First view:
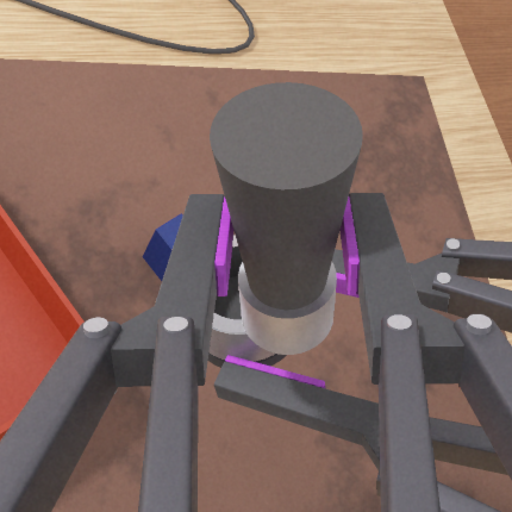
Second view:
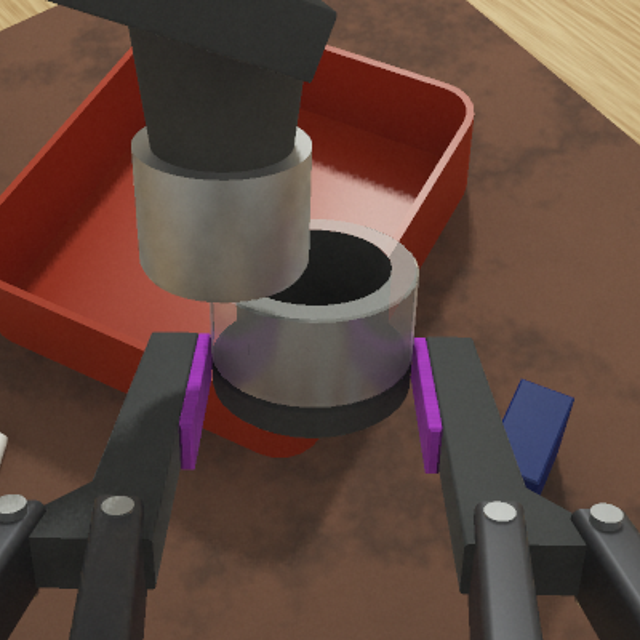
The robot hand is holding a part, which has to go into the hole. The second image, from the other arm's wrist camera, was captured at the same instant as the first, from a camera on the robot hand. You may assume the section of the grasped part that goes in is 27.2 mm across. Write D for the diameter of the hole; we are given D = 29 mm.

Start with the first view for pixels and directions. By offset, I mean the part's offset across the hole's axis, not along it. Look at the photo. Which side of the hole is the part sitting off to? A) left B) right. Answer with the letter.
B

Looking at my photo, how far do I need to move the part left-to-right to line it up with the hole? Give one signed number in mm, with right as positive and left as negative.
-13.5 mm

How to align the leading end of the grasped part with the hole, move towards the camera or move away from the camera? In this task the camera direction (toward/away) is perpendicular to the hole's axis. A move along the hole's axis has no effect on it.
Away

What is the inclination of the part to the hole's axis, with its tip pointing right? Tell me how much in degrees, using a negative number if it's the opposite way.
0

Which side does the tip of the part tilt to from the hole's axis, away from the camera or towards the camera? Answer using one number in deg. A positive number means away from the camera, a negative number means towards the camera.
-1

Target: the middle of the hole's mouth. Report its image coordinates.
(242, 281)

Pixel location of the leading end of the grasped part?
(287, 316)

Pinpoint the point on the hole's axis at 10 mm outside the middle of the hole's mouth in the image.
(240, 263)

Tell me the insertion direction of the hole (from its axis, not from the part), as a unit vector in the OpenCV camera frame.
[0.00, 0.62, 0.78]

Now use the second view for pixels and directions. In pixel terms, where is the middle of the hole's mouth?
(313, 265)

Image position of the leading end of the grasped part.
(224, 262)

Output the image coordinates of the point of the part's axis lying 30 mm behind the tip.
(220, 79)

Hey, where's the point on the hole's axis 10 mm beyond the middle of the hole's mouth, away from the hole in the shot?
(314, 215)

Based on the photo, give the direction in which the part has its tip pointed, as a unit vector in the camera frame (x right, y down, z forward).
[-0.04, 0.82, 0.57]

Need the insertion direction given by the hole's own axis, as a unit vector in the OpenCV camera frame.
[-0.02, 0.82, 0.58]

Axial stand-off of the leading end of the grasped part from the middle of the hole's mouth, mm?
11.6 mm

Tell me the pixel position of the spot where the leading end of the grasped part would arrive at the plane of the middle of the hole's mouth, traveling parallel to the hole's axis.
(227, 323)

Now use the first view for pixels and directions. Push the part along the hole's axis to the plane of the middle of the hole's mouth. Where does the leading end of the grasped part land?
(287, 336)
